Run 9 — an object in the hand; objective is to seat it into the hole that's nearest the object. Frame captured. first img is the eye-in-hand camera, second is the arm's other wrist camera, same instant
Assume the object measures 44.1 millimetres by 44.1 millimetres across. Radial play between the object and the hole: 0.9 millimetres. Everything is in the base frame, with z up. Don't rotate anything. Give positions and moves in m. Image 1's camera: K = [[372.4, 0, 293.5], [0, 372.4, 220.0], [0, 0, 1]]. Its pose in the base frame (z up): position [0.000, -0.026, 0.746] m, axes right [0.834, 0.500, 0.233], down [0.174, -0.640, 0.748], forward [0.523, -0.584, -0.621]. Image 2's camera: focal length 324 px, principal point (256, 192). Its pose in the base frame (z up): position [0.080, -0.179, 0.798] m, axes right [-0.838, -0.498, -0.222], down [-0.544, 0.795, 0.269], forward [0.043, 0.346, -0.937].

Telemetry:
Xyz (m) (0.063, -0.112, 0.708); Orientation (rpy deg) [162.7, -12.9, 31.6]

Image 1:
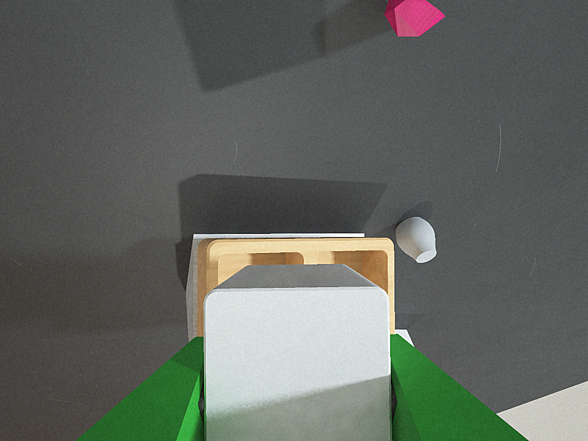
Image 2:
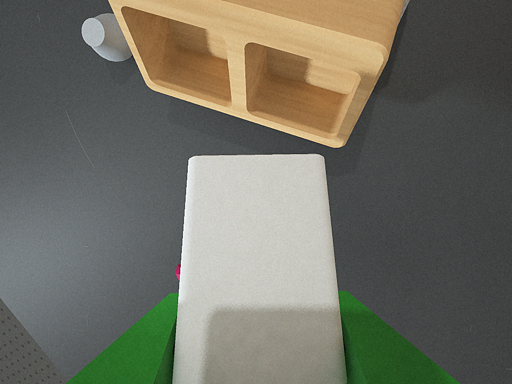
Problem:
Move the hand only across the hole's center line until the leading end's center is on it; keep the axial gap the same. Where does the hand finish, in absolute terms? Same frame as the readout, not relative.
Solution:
(0.061, -0.111, 0.707)
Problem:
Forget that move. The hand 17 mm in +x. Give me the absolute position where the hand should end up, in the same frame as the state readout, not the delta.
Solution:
(0.080, -0.112, 0.708)
